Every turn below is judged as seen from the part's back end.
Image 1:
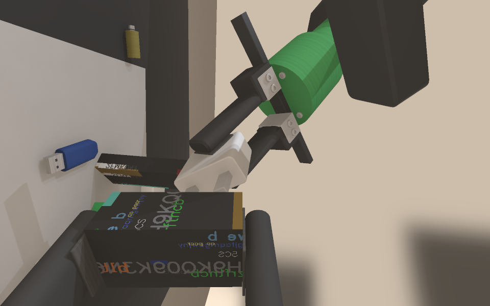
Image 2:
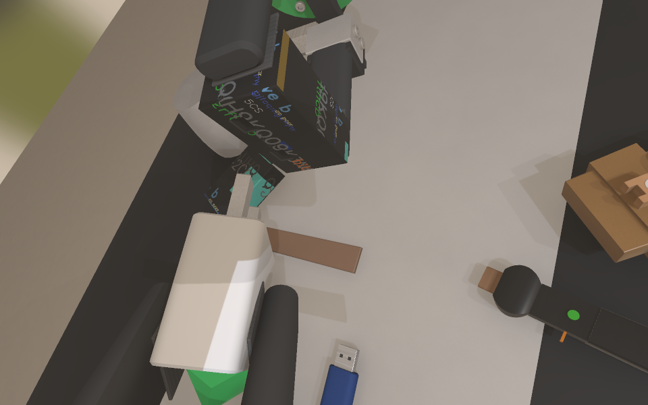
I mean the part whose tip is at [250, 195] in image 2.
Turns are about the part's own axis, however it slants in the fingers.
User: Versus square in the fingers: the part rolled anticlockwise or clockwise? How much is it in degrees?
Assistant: clockwise, 2°

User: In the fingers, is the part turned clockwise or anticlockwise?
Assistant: clockwise

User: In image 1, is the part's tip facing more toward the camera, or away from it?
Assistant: toward
